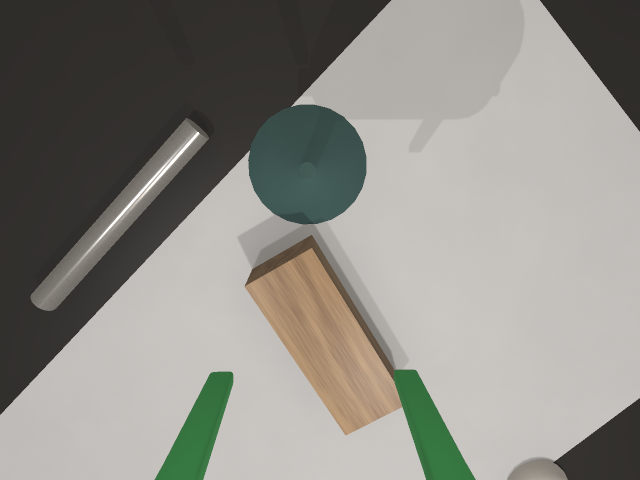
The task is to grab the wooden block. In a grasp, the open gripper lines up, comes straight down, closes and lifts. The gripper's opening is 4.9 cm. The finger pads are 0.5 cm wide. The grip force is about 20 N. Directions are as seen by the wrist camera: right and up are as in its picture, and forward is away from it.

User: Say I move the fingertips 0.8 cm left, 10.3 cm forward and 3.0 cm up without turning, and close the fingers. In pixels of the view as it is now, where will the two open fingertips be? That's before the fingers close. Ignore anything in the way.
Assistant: [258, 261] and [347, 260]

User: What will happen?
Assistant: The fingers miss it, and close on air.

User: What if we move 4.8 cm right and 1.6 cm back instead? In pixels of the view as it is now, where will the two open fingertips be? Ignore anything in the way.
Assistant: [400, 397] and [582, 394]

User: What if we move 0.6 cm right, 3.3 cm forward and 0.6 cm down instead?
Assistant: [268, 364] and [394, 362]
